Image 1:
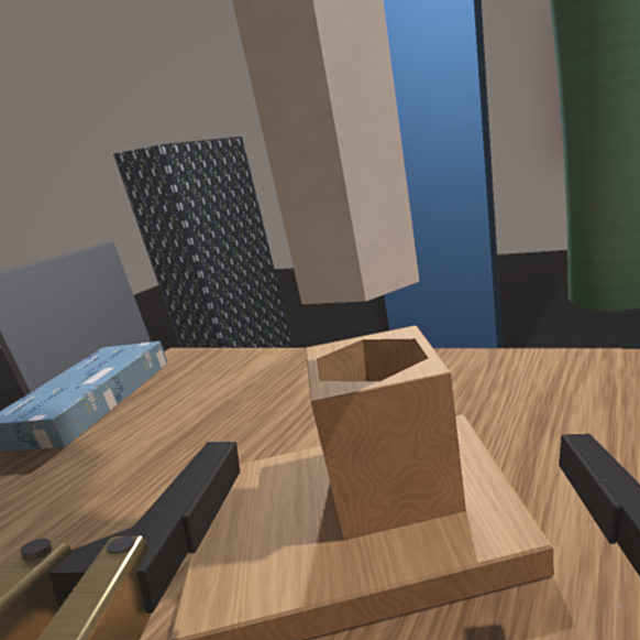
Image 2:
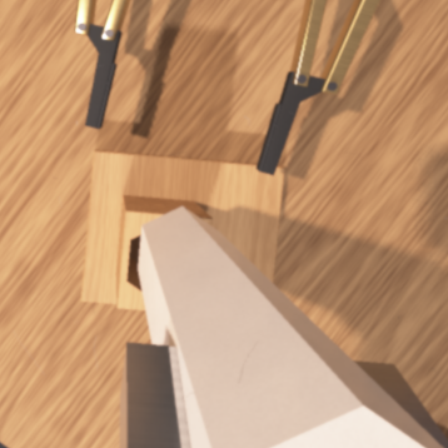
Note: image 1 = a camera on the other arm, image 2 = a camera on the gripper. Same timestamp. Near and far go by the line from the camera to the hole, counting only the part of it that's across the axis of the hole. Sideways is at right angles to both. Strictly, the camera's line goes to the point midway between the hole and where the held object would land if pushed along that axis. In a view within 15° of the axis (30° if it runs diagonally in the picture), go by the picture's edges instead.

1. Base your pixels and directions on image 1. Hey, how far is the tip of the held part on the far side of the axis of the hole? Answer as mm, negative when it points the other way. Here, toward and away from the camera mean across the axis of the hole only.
-16.1
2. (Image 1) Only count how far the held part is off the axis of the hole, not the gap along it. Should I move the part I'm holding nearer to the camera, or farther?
I should move it farther.
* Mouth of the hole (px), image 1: [370, 358]
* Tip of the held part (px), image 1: [357, 284]
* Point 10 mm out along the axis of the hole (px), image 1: [365, 333]
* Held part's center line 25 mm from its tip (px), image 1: [342, 202]
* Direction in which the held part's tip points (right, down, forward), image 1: [0.15, 0.89, 0.43]
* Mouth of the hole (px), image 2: [164, 263]
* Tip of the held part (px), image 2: [178, 250]
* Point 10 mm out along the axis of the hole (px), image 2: [167, 269]
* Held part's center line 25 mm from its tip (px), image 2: [187, 266]
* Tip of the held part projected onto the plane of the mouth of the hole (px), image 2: [169, 234]
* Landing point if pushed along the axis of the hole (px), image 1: [373, 375]
